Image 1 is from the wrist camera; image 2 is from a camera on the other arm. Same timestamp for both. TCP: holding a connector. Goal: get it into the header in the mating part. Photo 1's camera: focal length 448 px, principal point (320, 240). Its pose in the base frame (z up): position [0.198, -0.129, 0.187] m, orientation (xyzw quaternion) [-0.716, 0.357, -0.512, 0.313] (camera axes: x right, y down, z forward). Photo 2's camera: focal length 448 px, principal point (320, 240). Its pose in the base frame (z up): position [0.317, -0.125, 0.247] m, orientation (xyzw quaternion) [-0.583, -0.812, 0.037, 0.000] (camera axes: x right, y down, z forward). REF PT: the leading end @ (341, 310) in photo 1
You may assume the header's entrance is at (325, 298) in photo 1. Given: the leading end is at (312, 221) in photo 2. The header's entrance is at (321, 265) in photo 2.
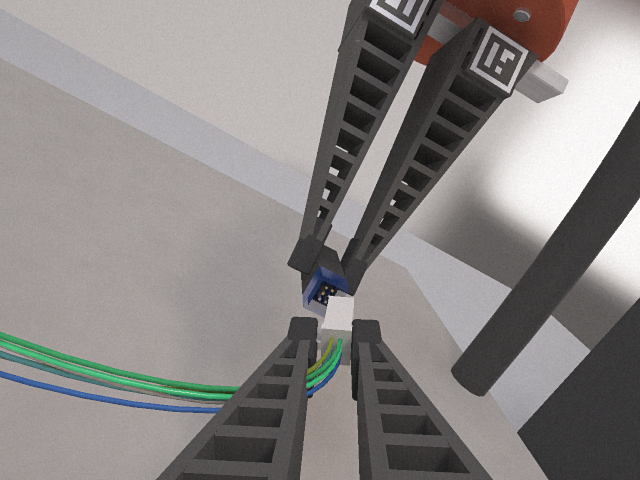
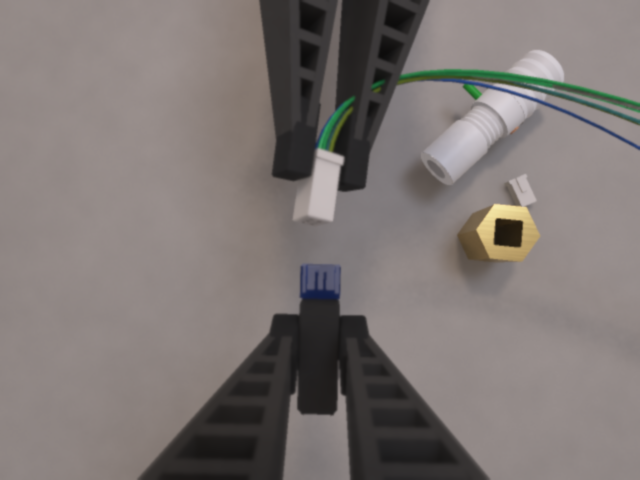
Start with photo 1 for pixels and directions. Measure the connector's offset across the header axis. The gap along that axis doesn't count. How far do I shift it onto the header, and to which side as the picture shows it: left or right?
3 mm to the left

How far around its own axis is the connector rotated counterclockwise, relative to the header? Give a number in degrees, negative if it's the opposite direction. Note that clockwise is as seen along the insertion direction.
28

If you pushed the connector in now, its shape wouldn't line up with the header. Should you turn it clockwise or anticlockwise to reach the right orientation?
Turn it clockwise.

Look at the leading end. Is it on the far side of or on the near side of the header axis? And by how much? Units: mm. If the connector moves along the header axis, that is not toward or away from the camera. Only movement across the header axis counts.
0 mm

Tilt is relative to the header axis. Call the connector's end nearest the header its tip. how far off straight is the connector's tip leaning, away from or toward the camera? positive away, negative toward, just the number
-4°

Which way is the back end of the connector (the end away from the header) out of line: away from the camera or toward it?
Away from the camera

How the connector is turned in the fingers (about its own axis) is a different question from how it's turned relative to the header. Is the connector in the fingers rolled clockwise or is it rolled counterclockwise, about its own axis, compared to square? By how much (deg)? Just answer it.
0 degrees
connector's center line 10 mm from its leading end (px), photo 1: (338, 332)
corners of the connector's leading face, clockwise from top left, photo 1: (329, 295), (354, 297), (353, 324), (328, 322)
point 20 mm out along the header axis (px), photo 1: (332, 332)
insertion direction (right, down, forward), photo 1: [-0.07, -0.29, 0.95]
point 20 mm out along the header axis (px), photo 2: (322, 182)
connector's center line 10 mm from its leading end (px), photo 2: (317, 181)
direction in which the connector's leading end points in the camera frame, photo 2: [-0.13, 0.97, -0.19]
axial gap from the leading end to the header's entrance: 10 mm
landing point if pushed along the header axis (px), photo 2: (311, 265)
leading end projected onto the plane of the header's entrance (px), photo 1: (337, 293)

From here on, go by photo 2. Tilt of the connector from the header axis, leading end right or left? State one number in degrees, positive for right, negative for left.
-6

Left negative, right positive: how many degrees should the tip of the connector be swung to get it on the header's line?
6°

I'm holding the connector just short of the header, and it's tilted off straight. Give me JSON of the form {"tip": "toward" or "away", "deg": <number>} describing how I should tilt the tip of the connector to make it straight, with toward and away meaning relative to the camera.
{"tip": "away", "deg": 11}

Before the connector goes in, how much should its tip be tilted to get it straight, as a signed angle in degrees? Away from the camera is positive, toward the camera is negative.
+11°
